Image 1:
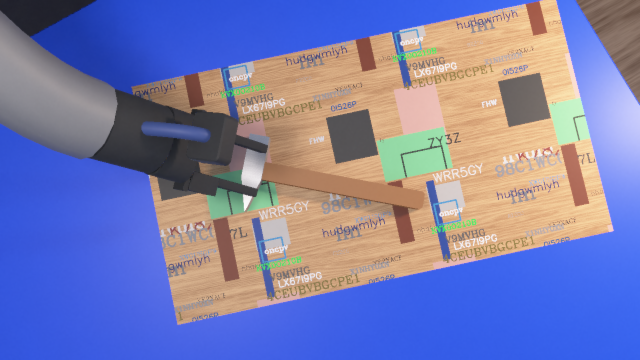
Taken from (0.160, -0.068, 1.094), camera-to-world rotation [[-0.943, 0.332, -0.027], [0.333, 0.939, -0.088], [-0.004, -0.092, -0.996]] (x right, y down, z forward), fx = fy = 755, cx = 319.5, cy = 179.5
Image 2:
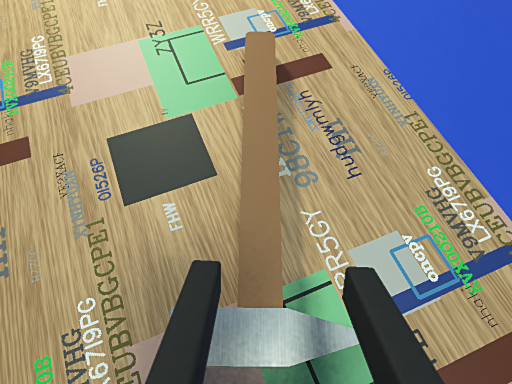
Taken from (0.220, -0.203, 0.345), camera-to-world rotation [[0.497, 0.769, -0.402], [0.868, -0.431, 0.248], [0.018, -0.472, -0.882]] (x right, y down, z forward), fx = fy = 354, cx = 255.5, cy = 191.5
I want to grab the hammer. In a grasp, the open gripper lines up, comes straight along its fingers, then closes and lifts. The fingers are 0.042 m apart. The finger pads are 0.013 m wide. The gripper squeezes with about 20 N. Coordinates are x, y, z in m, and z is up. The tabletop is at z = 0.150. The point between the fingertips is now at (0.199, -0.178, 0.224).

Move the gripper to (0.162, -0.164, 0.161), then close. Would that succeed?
Yes.
